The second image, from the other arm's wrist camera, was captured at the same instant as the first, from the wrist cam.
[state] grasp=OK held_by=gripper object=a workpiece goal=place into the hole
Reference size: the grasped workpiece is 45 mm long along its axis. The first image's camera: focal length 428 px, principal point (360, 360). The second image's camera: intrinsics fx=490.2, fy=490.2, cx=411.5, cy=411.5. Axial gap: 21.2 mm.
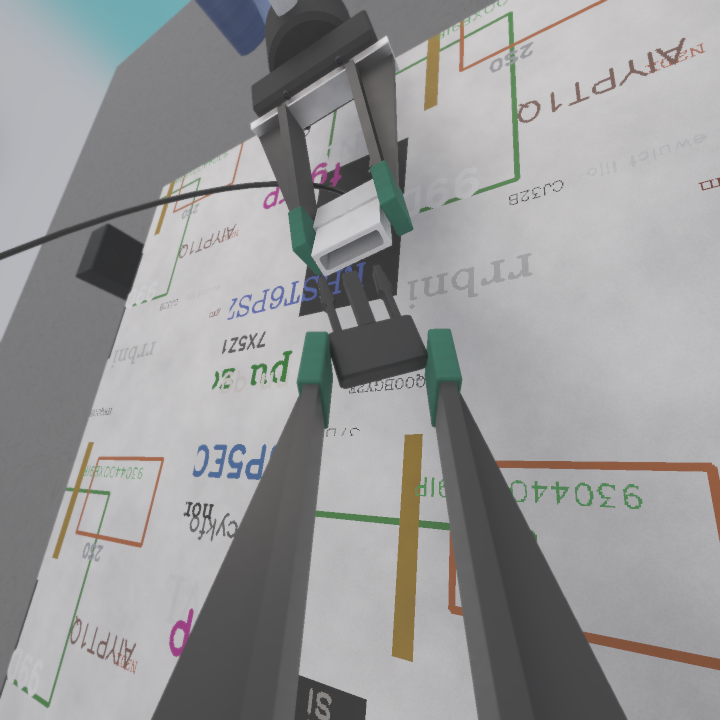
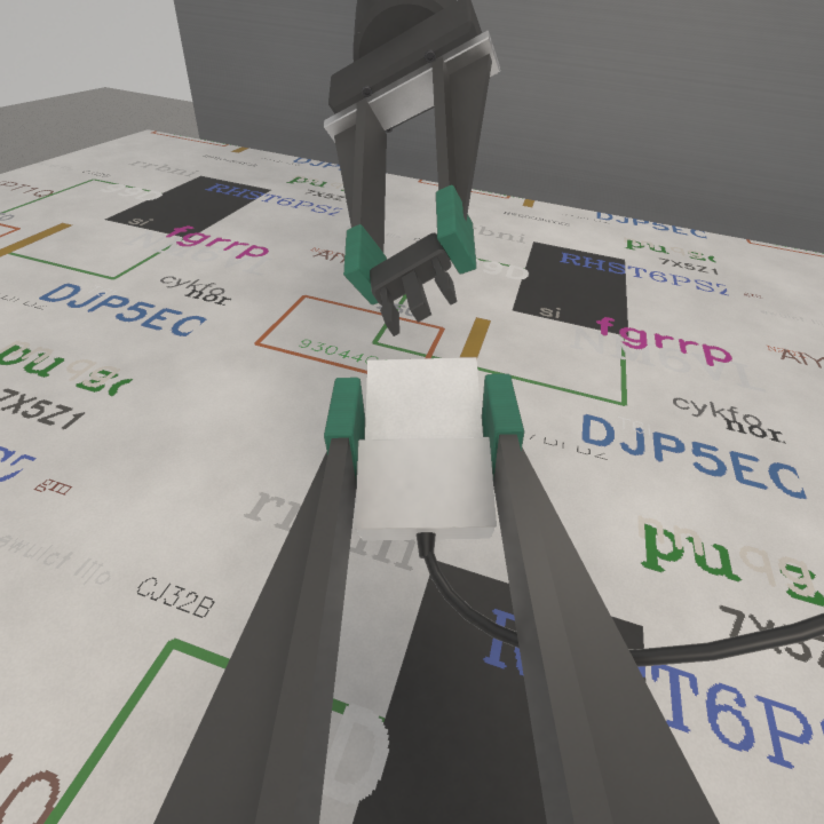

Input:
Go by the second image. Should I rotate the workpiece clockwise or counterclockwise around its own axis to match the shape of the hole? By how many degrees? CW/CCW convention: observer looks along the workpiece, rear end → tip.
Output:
counterclockwise, 25°
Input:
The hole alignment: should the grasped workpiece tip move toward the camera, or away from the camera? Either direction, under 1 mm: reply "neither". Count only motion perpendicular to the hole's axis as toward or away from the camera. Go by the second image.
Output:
neither
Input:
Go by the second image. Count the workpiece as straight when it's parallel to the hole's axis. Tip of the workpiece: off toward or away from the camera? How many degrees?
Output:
Toward, 24°
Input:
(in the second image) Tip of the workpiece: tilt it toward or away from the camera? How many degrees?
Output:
Away, 24°
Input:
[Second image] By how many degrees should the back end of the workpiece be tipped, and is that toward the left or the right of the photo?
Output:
7°, toward the right.
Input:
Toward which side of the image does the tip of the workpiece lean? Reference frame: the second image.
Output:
Right
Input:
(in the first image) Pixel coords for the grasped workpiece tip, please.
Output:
(349, 276)
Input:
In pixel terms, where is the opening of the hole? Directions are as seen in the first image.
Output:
(351, 250)
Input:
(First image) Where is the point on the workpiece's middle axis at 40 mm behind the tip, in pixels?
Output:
(380, 362)
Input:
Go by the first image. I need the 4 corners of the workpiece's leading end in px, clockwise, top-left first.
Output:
(317, 277), (379, 264), (379, 274), (318, 288)
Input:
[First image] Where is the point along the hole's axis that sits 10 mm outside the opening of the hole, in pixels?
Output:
(350, 262)
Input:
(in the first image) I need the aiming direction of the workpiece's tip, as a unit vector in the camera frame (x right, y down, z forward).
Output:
[-0.28, -0.82, 0.49]
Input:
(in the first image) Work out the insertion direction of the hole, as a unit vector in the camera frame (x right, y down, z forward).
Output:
[0.02, -0.65, 0.76]
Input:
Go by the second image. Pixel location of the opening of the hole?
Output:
(422, 367)
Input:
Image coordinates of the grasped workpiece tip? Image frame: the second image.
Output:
(421, 312)
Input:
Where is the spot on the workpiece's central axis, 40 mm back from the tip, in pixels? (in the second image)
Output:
(407, 264)
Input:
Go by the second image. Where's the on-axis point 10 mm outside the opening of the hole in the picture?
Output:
(421, 341)
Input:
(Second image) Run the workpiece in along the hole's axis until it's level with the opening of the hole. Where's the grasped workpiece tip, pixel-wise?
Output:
(422, 367)
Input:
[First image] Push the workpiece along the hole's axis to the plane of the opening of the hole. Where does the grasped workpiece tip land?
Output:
(351, 250)
